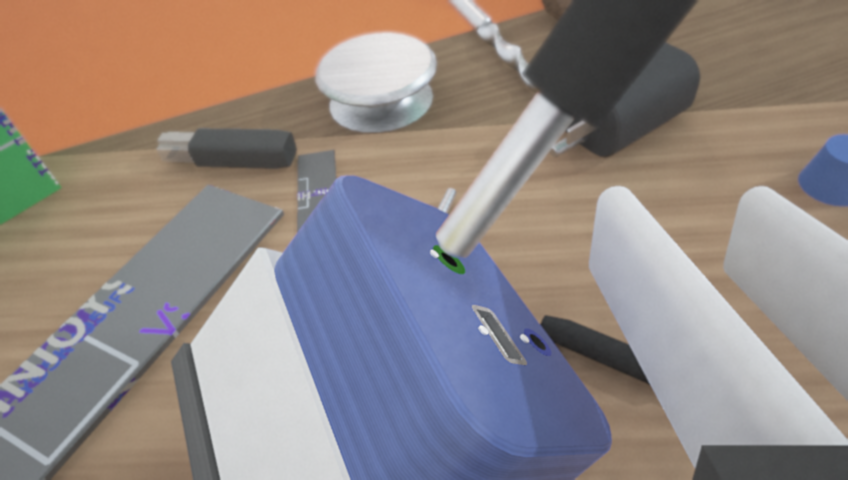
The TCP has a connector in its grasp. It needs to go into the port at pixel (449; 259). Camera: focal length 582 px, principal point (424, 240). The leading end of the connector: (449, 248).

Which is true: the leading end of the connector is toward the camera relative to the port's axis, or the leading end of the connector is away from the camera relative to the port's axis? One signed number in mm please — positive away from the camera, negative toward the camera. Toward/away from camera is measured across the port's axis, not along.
-62
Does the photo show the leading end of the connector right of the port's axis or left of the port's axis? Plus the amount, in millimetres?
Left, 1 mm
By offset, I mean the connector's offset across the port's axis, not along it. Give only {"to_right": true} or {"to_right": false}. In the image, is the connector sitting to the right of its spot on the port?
{"to_right": false}
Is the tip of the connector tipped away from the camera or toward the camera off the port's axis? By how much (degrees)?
Away, 4°
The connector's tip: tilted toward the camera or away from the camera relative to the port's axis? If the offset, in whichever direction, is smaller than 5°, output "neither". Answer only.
neither
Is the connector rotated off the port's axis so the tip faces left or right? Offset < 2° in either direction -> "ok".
Right
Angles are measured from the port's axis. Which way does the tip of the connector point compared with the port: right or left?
Right
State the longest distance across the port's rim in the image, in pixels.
21 px
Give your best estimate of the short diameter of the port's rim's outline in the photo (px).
7 px
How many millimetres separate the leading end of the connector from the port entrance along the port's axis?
24 mm
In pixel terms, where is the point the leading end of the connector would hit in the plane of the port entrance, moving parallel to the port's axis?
(323, 394)
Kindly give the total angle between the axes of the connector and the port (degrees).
5°
